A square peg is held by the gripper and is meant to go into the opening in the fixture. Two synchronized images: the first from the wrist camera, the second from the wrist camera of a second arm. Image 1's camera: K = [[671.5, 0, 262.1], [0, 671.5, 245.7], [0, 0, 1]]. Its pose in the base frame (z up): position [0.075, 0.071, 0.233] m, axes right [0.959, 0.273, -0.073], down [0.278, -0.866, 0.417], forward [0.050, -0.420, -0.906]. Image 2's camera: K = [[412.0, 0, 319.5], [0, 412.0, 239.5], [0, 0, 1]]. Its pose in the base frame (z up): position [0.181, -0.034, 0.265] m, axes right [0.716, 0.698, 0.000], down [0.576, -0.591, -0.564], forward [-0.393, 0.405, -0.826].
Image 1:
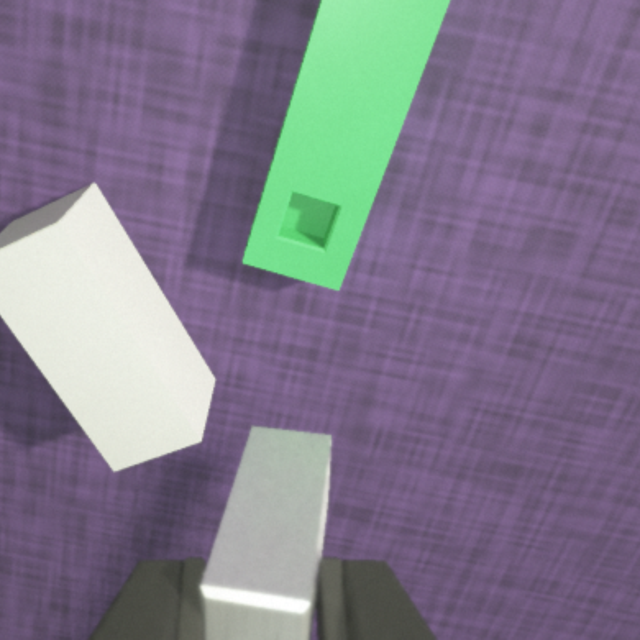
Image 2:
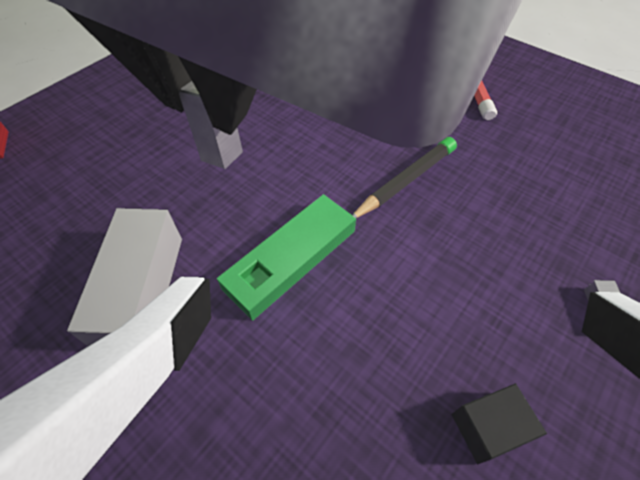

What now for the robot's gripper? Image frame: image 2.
Tilt the square peg's tail end 7.5° to the near side, pivoting on its tip. Turn it 15.7° clockwise, as seen from its tail end. Shift the square peg 1.0 mm right and 0.7 mm to the near side. Then slide it straight in.
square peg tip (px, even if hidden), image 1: [291, 461]
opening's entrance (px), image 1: [308, 222]
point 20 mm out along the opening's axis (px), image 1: [306, 261]
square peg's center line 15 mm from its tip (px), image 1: [271, 553]
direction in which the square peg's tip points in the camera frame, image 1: [0.17, -0.33, 0.93]
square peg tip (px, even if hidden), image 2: [222, 157]
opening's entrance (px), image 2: [255, 274]
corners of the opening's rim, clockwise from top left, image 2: [239, 274], [257, 260], [272, 274], [254, 288]
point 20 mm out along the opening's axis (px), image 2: [250, 251]
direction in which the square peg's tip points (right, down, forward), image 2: [0.05, 0.66, 0.75]
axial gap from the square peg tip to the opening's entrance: 76.2 mm
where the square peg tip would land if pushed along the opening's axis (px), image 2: [253, 273]
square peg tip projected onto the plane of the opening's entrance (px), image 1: [302, 223]
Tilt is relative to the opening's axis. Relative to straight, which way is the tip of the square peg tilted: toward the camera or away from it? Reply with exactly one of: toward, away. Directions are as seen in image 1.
away
